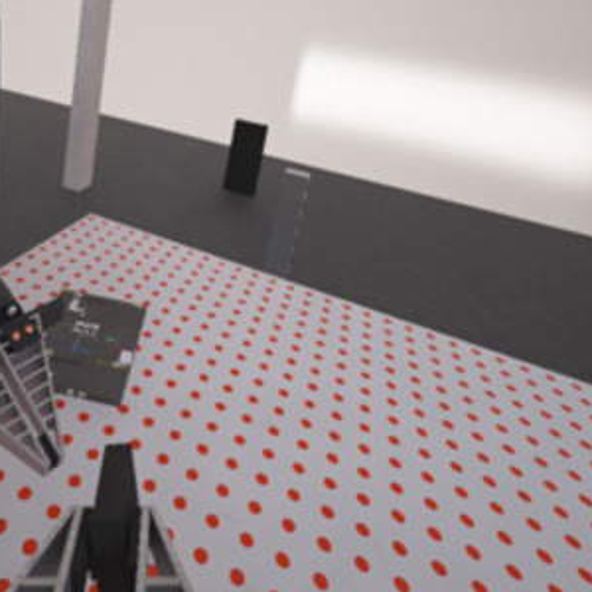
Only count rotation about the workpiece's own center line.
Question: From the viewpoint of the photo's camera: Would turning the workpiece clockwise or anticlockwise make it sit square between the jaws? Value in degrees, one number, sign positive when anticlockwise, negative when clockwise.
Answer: -6
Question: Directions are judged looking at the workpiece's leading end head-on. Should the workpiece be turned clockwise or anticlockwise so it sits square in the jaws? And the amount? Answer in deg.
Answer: 6° anticlockwise
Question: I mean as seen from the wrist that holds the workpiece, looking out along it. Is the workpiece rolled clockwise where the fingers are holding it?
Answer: no
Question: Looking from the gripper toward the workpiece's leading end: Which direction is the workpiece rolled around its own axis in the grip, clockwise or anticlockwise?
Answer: anticlockwise
